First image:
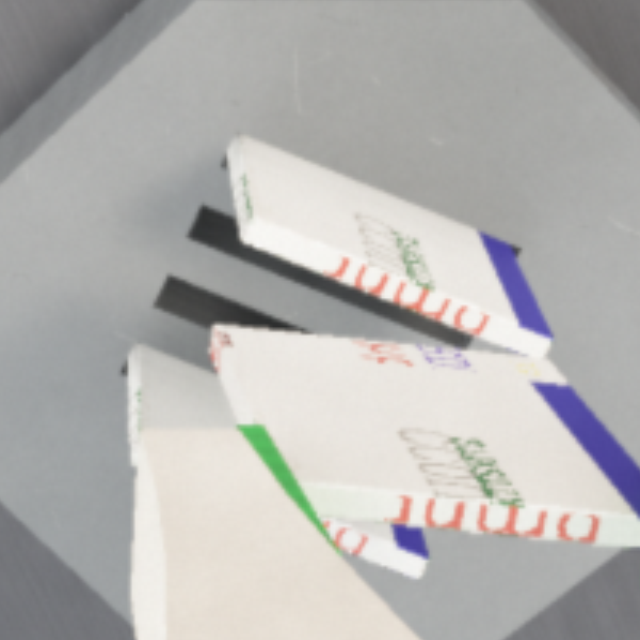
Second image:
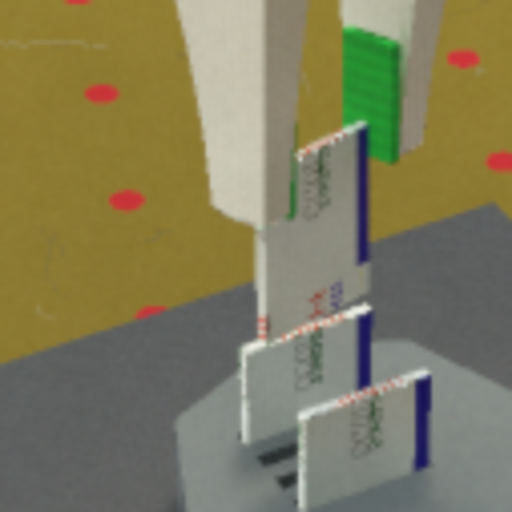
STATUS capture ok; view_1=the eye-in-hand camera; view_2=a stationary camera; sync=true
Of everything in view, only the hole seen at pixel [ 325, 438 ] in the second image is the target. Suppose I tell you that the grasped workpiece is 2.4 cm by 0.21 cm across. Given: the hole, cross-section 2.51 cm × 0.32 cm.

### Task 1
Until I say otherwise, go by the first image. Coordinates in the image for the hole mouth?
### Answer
x=334, y=278
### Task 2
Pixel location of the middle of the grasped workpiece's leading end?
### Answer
x=377, y=354
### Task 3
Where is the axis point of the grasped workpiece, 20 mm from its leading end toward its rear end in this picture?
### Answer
x=436, y=448
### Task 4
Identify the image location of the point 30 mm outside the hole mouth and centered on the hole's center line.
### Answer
x=372, y=424
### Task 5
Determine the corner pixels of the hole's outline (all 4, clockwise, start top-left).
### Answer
x=201, y=203, x=483, y=318, x=465, y=351, x=185, y=237
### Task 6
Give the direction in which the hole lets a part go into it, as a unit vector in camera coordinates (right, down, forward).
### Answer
[0.13, -0.38, 0.91]
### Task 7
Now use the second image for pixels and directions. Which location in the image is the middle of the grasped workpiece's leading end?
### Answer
x=314, y=316
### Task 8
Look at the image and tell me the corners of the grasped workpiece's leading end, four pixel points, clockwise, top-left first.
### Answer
x=258, y=341, x=360, y=287, x=369, y=292, x=266, y=346
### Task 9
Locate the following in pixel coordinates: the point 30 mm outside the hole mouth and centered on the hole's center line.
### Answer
x=326, y=298
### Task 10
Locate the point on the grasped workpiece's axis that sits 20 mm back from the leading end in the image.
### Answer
x=313, y=212
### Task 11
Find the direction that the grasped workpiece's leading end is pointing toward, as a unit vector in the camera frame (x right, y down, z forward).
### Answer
[-0.01, 0.86, 0.50]
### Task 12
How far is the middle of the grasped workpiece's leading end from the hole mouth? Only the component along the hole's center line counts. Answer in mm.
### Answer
24 mm
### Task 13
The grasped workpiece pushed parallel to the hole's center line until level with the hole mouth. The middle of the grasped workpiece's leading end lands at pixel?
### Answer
x=314, y=429
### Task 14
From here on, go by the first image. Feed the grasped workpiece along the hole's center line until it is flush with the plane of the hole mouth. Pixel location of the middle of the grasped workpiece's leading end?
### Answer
x=345, y=243
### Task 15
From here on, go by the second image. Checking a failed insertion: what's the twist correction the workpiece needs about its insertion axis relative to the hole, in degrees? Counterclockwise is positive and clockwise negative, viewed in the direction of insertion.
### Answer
-16°
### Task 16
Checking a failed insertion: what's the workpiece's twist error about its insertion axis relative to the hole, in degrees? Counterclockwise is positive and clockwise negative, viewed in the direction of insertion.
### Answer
16°
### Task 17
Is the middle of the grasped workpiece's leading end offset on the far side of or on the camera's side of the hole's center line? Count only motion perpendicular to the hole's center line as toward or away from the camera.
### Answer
far side
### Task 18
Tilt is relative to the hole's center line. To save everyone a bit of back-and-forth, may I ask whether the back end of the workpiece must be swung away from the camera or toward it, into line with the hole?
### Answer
Toward
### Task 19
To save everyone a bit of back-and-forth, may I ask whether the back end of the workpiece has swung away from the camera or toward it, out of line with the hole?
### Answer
Away
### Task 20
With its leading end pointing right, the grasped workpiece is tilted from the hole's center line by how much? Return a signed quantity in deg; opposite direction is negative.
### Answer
+1
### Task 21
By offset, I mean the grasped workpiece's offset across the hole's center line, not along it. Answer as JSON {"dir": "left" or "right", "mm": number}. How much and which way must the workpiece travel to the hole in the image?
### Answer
{"dir": "right", "mm": 2}
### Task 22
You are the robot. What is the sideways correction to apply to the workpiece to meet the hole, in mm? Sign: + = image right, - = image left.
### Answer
+2 mm
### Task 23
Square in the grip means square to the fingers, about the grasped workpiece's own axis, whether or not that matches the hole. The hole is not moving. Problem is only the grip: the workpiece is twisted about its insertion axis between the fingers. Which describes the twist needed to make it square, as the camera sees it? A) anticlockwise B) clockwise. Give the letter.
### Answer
A
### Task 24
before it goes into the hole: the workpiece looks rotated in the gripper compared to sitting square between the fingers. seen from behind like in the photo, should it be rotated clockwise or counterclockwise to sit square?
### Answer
counterclockwise
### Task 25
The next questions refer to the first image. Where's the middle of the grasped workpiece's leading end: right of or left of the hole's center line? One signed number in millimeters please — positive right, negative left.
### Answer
+2
